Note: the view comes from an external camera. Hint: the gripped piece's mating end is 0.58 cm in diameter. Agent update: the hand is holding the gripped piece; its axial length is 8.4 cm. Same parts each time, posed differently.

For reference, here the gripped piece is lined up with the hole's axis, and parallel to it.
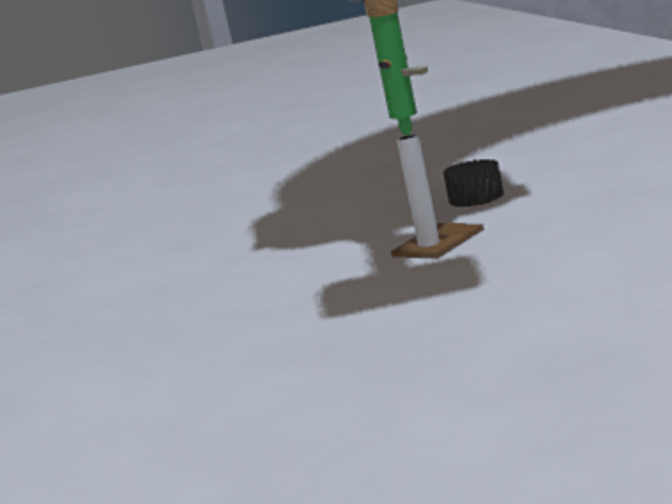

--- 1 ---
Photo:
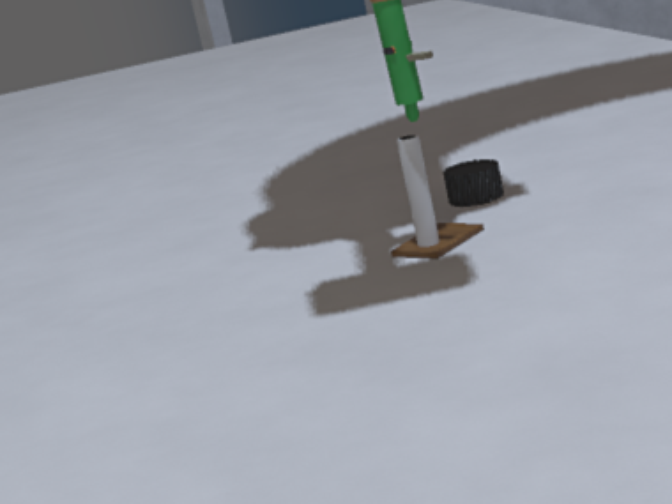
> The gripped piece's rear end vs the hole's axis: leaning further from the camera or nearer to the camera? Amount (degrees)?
further, 2 deg

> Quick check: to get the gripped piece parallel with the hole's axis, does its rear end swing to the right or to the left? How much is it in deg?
right, 2 deg

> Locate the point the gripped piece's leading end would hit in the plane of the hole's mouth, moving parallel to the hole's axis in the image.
[417, 137]

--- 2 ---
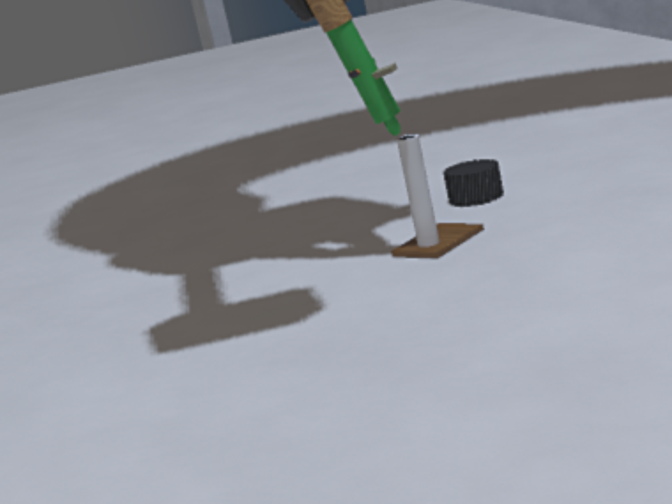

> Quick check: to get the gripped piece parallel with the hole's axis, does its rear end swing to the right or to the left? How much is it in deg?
right, 17 deg

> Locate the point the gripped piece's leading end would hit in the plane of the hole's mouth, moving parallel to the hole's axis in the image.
[398, 140]

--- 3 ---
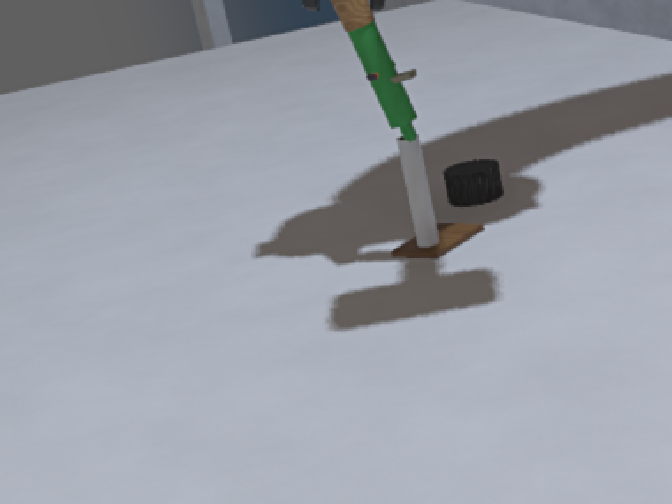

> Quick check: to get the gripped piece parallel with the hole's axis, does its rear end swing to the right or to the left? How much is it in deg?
right, 13 deg

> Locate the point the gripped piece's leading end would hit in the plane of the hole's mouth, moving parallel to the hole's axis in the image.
[413, 144]

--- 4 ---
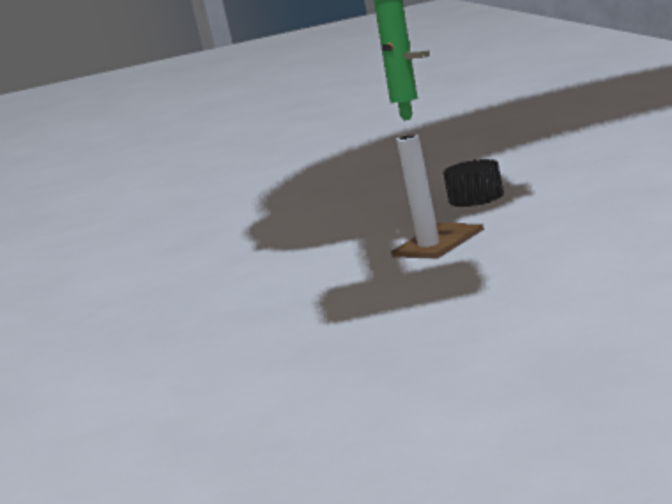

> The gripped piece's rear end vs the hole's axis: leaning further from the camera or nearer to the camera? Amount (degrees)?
further, 6 deg

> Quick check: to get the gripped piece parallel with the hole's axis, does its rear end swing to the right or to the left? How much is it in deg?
left, 2 deg

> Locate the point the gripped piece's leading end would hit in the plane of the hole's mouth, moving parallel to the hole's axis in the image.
[410, 136]

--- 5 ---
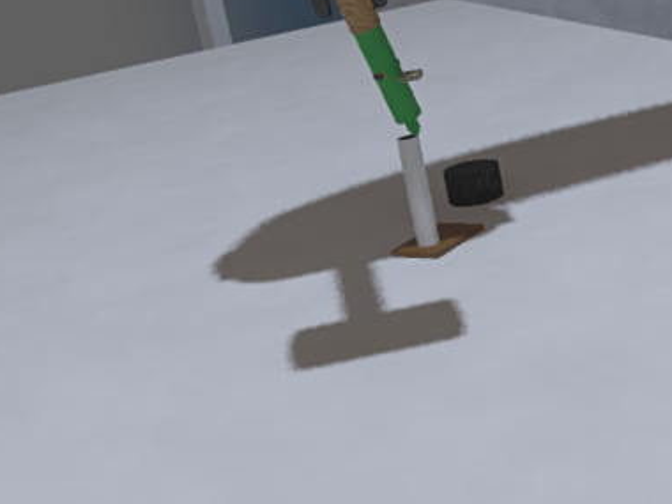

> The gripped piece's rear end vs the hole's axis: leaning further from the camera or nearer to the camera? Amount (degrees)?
nearer, 10 deg

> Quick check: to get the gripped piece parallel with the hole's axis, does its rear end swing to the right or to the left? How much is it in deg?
right, 13 deg

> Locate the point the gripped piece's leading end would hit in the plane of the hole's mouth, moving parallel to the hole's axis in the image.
[416, 135]

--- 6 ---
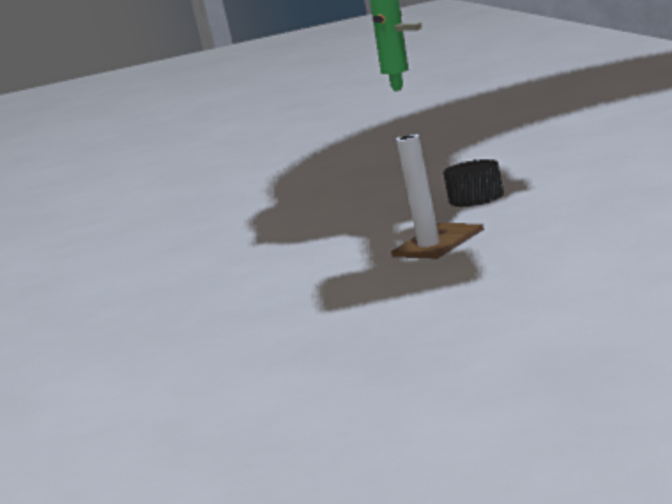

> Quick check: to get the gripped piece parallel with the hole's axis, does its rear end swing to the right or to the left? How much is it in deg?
left, 3 deg

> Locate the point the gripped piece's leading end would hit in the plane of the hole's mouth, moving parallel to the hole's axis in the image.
[406, 135]

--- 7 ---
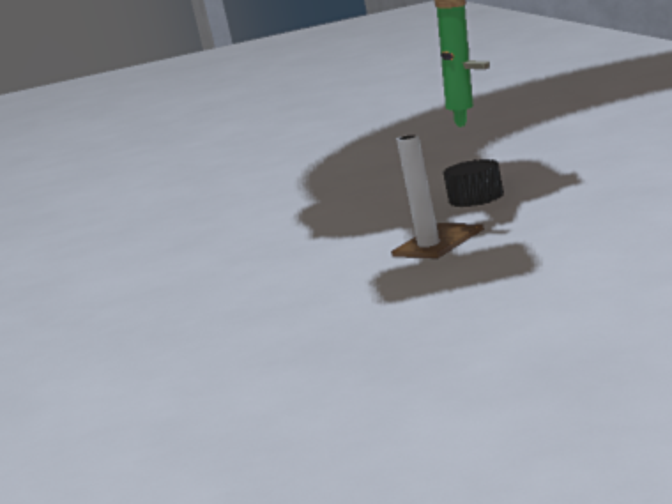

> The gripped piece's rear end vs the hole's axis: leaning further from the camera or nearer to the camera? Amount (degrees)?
nearer, 2 deg

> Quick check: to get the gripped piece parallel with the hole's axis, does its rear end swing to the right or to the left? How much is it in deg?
left, 5 deg

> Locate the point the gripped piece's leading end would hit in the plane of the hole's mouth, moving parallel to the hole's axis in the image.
[461, 126]
